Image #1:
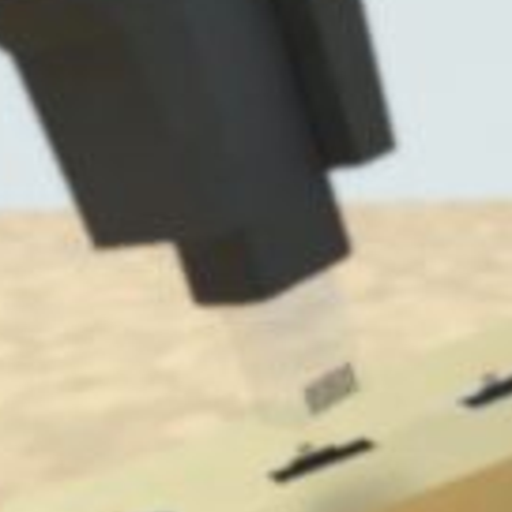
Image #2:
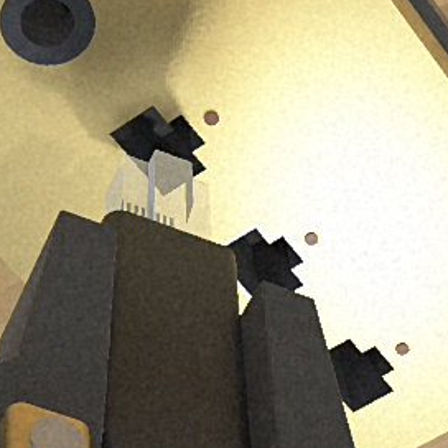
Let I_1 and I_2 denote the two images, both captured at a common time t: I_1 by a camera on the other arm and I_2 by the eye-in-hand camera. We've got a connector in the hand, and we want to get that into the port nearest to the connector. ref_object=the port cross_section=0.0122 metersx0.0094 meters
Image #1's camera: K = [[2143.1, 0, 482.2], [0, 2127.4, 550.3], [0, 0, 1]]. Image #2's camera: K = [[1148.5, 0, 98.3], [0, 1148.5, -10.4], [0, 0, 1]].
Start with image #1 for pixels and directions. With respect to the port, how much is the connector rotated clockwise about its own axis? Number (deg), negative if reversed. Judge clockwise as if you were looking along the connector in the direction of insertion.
-31
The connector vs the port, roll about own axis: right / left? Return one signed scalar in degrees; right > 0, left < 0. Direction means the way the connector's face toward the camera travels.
+31
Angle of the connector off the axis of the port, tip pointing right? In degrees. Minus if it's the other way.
-1
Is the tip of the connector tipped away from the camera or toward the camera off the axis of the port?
away
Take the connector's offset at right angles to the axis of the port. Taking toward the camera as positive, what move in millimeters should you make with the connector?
-1.0 mm
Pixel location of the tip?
[316, 408]
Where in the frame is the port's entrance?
[322, 460]
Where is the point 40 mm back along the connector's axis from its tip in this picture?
[202, 58]
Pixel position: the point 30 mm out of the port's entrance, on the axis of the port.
[234, 207]
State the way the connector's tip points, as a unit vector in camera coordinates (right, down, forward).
[0.27, 0.90, 0.34]
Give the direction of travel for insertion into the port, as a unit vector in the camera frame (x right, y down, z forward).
[0.30, 0.91, 0.30]
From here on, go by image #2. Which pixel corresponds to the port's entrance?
[158, 151]
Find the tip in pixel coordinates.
[156, 187]
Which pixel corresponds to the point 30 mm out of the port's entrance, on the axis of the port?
[166, 297]
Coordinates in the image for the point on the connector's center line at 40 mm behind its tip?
[153, 431]
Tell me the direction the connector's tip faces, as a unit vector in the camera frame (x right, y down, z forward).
[0.05, -0.44, 0.90]
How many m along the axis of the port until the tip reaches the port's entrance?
0.0062 m
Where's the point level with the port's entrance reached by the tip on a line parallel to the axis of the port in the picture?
[155, 161]
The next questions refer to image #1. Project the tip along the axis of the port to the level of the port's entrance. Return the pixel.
[333, 459]
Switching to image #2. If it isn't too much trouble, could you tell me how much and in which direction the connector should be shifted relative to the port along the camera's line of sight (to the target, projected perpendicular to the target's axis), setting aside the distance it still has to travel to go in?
1.6 mm toward the camera
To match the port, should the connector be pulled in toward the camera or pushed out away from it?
Pulled in
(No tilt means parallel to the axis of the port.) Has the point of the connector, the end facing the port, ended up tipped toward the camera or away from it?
Toward the camera
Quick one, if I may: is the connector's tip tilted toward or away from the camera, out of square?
Toward
